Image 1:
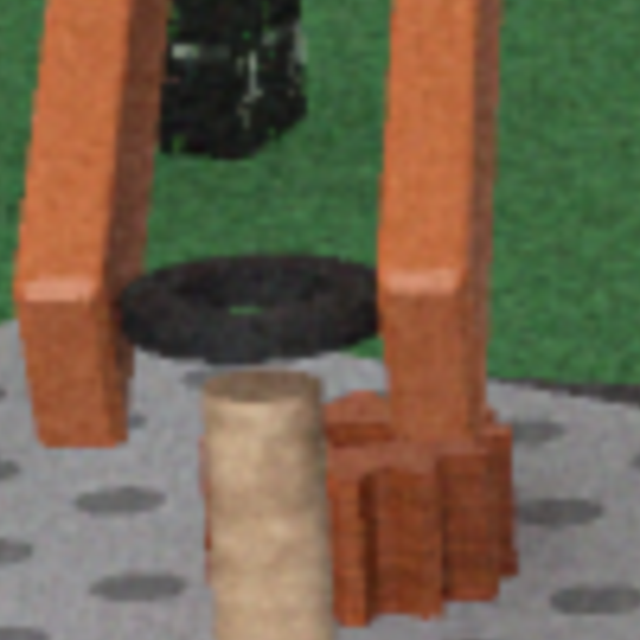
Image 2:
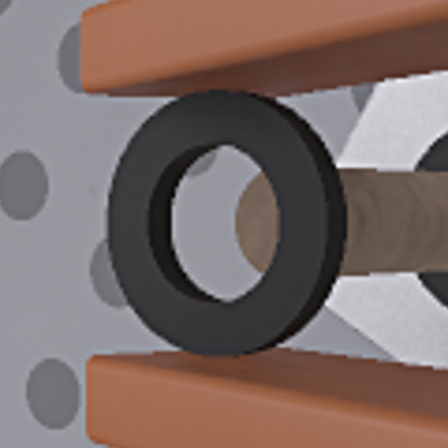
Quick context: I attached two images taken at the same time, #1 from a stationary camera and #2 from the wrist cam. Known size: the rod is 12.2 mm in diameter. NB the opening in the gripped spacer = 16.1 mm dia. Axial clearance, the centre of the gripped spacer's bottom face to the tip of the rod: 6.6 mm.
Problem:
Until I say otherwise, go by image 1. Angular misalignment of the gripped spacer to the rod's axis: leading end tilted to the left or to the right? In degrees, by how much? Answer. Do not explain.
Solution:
0°

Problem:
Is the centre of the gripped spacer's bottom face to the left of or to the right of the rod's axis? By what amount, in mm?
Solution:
0 mm

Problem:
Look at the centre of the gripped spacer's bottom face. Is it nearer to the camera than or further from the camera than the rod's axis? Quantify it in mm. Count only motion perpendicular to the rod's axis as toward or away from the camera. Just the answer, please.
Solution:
2 mm nearer
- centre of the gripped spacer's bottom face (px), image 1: [255, 327]
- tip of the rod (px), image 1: [261, 385]
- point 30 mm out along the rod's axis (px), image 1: [245, 96]
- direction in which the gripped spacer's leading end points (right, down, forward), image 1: [0.07, 0.98, 0.21]
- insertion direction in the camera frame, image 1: [0.07, 0.98, 0.21]
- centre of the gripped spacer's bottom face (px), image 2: [233, 223]
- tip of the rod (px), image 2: [283, 223]
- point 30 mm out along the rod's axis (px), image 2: [105, 225]
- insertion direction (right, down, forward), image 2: [0.62, -0.01, 0.79]
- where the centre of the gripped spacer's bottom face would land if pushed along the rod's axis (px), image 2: [268, 222]
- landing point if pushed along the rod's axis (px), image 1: [259, 390]
